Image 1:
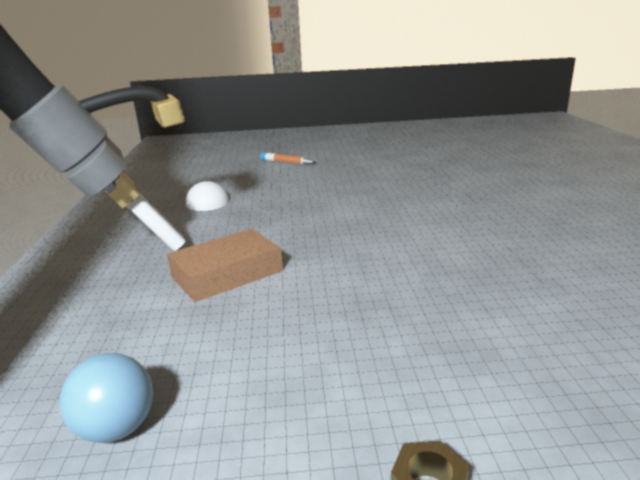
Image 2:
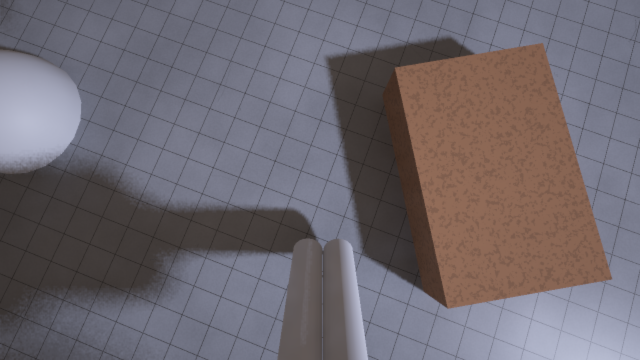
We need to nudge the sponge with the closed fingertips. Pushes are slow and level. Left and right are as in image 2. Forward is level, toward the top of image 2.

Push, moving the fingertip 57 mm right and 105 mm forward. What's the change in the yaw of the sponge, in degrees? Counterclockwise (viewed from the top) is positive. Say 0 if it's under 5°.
-27

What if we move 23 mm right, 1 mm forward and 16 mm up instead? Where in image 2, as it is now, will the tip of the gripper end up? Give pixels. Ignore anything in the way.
[382, 254]

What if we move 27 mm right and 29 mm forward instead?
[382, 188]

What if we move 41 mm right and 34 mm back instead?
[419, 336]

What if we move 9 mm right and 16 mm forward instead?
[343, 216]
